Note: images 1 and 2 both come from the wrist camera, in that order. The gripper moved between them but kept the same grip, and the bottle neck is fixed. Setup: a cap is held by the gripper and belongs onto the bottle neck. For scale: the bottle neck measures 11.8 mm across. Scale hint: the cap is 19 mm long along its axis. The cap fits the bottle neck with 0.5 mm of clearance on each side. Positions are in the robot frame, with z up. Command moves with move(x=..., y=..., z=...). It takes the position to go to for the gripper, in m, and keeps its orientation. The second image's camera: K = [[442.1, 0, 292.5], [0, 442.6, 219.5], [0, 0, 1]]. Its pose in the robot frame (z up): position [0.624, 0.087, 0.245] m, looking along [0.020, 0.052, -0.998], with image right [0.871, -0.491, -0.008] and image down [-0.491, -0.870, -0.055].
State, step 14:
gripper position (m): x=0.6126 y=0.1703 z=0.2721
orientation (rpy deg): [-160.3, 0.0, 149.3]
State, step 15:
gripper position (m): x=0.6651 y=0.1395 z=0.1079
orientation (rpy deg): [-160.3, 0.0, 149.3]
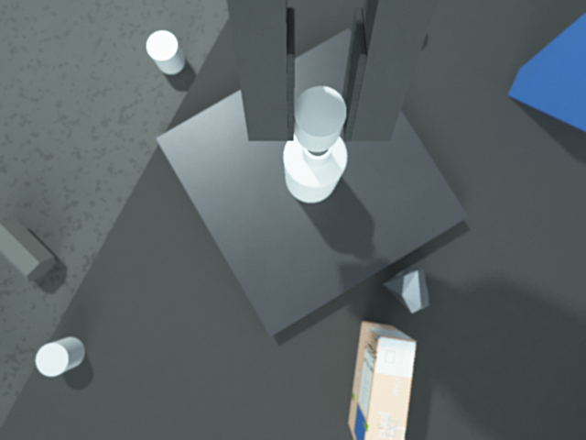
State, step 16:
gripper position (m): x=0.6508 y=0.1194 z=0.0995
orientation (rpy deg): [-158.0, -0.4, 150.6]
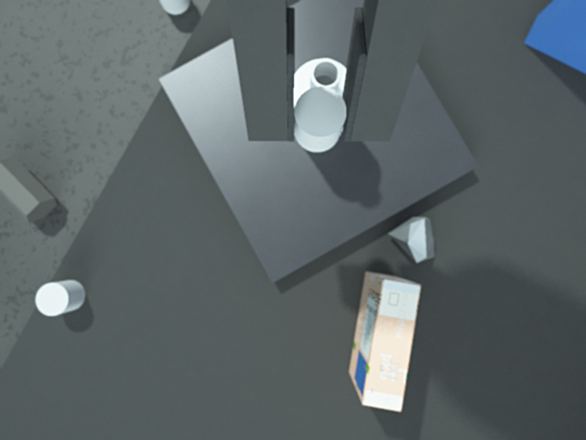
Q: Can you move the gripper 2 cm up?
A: move(x=0.6508, y=0.1194, z=0.1195)
